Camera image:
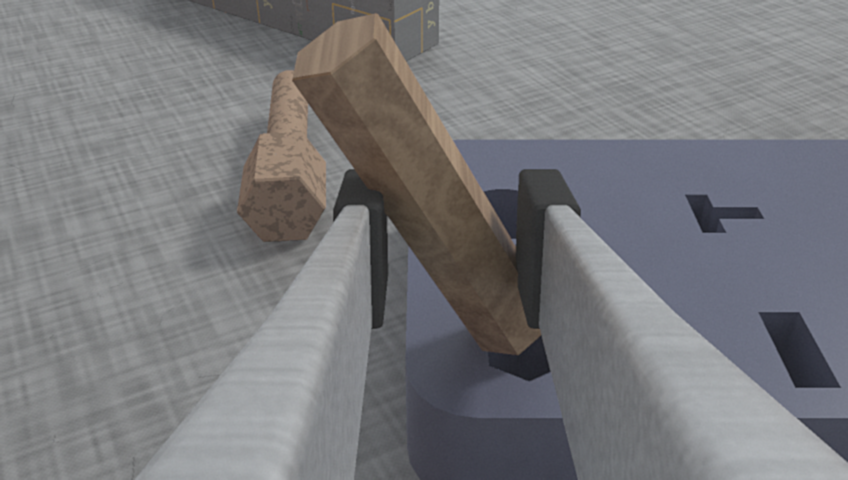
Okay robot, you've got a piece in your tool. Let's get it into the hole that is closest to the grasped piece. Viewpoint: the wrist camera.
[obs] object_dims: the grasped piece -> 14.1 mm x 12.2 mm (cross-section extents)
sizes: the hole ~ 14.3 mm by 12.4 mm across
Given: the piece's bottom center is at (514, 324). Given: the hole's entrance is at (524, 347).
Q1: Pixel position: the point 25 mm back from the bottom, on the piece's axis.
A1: (448, 222)
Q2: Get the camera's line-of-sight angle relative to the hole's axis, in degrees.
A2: 46.5
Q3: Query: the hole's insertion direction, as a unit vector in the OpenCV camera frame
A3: [0.00, 0.80, 0.59]
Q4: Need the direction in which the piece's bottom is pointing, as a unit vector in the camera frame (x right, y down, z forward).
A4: [0.46, 0.67, 0.58]
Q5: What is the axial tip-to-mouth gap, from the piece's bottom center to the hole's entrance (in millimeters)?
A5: 3
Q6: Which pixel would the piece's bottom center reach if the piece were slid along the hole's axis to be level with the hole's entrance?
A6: (513, 337)
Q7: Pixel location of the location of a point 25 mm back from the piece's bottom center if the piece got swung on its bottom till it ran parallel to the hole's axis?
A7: (525, 200)
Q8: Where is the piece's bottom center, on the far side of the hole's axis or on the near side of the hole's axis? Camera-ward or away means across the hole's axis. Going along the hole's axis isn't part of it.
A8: far side
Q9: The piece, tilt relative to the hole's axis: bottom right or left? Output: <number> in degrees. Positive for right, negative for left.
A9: 26.3
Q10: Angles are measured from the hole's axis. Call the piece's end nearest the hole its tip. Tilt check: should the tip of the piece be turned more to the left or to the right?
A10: left
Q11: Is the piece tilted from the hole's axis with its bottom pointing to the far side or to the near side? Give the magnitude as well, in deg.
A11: 9.0° to the far side
